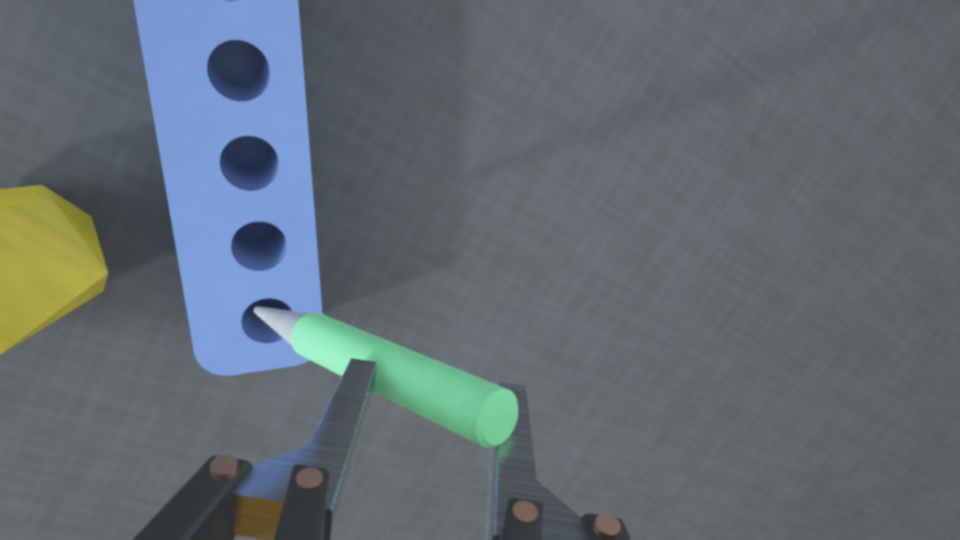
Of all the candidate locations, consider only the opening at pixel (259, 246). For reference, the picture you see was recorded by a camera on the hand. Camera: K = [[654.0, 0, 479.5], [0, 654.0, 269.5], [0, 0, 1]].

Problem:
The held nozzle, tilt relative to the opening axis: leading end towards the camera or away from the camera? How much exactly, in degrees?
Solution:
Away, 9°

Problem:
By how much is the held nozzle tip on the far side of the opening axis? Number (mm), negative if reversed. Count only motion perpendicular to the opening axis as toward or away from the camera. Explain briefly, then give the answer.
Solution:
Leading end at (257,310), opening at (259,246)
Gap along the axis ≈ 10.5 mm
Pushed straight in, it lands at (255,295)
Its miss has a component of 48.2 px away from the camera
Scale that way ≈ 2.92 px/mm
Offset = 48.2 / 2.92 = 16.5 mm
Answer: 16.5

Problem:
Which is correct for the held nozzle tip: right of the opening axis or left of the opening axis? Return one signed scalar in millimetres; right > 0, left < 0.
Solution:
-2.6
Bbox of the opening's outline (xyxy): [230, 221, 287, 271]
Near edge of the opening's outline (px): (256,221)
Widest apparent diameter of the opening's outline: 56 px
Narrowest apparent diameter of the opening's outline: 49 px
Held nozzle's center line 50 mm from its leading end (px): (353,353)
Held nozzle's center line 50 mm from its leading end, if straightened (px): (266,402)
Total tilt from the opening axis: 28°
